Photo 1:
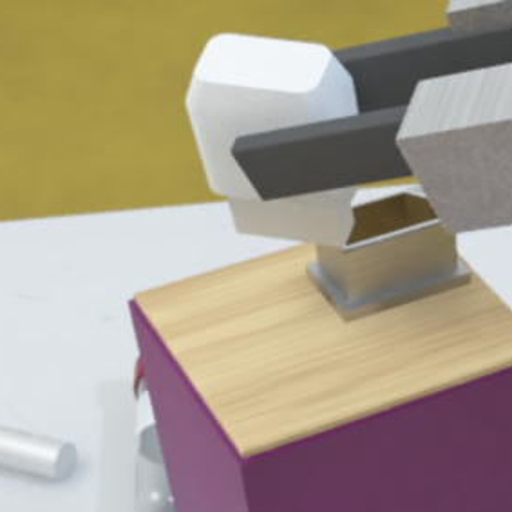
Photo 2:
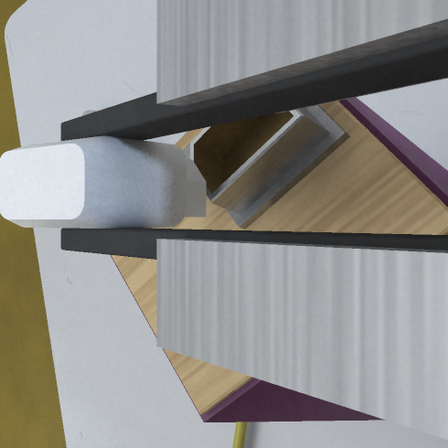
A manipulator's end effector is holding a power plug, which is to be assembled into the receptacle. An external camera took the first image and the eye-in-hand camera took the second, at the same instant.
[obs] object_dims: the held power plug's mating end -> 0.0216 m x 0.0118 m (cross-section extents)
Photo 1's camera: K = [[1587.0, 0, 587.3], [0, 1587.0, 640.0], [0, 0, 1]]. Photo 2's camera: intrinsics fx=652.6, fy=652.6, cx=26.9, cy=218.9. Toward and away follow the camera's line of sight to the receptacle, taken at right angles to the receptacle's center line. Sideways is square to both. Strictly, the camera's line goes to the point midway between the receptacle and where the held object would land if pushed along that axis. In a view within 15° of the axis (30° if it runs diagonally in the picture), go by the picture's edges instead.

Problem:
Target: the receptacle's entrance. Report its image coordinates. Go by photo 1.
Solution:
(383, 216)
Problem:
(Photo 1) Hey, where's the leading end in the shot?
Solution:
(299, 220)
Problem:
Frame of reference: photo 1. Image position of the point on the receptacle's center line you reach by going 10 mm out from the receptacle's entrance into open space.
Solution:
(380, 171)
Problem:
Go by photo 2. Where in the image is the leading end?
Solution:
(163, 189)
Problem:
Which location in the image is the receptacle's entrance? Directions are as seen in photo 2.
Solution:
(235, 136)
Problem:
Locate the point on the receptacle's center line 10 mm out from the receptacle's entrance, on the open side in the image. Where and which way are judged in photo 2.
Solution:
(208, 122)
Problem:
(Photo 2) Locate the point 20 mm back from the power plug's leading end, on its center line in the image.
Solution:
(100, 186)
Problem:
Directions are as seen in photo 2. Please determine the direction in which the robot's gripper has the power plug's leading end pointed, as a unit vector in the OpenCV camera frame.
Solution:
[0.75, 0.00, 0.67]
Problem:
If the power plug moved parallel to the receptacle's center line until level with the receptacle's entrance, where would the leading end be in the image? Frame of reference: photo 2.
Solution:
(174, 194)
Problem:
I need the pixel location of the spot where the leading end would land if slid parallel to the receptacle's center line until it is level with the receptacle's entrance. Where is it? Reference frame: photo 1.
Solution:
(302, 239)
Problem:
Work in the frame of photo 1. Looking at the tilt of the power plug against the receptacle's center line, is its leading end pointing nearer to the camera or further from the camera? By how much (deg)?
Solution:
Further, 10.5 degrees
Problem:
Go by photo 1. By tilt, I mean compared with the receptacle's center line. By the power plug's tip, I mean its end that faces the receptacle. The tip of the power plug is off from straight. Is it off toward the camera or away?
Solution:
away
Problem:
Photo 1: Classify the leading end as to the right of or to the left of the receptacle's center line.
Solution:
Left
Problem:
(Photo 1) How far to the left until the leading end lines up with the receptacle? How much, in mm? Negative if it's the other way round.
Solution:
-16
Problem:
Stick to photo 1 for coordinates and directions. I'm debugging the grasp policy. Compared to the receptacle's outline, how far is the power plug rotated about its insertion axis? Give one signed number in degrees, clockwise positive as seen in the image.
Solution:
42.7°
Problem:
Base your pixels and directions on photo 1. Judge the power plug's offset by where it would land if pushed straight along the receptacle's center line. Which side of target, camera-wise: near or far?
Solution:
Near.
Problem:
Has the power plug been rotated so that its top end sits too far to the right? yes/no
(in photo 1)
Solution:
no
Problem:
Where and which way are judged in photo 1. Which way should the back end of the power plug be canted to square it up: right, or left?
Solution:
It should be canted right.
